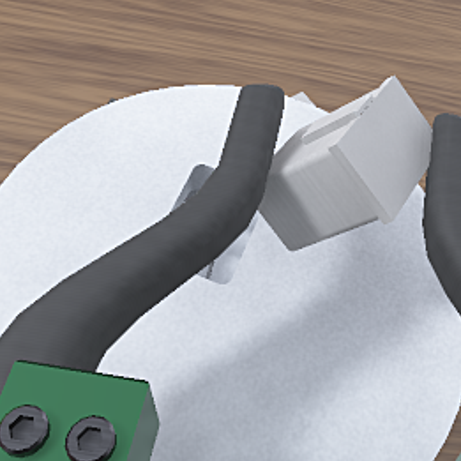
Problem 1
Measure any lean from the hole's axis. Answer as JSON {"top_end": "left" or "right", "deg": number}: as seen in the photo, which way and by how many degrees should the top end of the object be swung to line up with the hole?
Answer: {"top_end": "left", "deg": 30}
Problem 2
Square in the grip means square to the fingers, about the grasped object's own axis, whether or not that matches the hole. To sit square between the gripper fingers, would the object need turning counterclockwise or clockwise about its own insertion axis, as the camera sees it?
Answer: Counterclockwise
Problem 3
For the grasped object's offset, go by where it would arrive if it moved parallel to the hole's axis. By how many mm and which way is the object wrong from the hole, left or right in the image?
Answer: 12.5 mm right
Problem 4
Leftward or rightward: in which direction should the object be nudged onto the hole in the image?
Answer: Leftward
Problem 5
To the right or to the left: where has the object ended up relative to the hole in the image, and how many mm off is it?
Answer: To the right, 12.5 mm
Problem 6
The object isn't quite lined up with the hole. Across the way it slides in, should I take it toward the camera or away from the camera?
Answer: toward
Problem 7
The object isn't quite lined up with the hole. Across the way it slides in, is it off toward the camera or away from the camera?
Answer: away
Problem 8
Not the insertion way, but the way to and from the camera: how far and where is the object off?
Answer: 5.6 mm too far from the camera
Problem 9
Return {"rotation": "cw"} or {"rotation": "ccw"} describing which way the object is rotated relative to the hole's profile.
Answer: {"rotation": "cw"}
